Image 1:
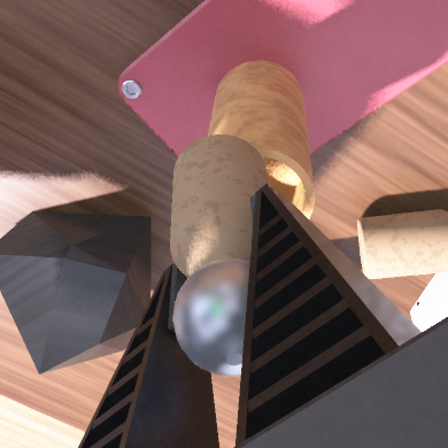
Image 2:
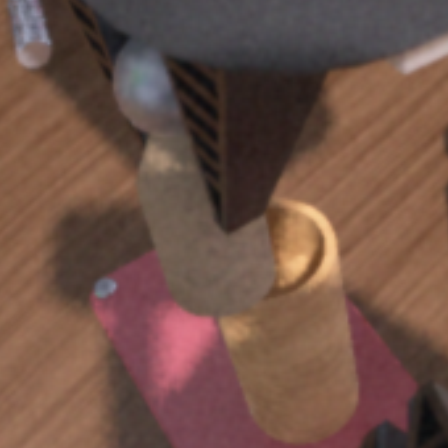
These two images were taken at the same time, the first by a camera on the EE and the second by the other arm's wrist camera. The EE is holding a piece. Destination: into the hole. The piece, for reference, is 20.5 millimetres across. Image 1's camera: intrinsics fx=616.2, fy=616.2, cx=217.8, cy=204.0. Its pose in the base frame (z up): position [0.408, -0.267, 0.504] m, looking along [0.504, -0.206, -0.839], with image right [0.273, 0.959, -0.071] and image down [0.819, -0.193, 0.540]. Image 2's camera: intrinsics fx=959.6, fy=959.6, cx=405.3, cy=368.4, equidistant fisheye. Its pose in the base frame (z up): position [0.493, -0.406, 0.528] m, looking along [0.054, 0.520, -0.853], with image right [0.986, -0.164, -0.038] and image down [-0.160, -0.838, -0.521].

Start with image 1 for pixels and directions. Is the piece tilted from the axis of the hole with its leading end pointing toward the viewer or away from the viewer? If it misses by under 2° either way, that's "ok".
ok
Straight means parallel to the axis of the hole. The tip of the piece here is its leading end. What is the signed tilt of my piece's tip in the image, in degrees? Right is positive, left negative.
-6°
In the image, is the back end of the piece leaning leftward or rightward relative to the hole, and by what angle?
Rightward, 6°
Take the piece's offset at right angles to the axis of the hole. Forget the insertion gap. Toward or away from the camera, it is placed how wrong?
Too much toward the camera
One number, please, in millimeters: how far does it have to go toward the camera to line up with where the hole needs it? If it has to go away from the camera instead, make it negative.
-6.4 mm
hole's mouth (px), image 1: [255, 200]
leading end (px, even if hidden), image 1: [219, 175]
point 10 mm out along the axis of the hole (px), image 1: [254, 225]
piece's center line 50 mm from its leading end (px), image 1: [232, 335]
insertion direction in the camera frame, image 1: [0.07, -0.54, 0.84]
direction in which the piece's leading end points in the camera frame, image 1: [-0.04, -0.53, 0.85]
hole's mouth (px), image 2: [267, 250]
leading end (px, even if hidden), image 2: [222, 278]
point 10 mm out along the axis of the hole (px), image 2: [258, 217]
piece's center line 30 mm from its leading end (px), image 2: [190, 156]
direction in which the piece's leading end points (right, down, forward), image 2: [0.04, 0.61, 0.79]
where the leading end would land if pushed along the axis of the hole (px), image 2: [223, 282]
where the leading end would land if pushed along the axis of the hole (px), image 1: [220, 172]
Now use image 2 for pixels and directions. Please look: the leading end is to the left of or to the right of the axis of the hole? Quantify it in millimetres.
left, 9.6 mm
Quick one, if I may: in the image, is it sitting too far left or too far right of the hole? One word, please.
left
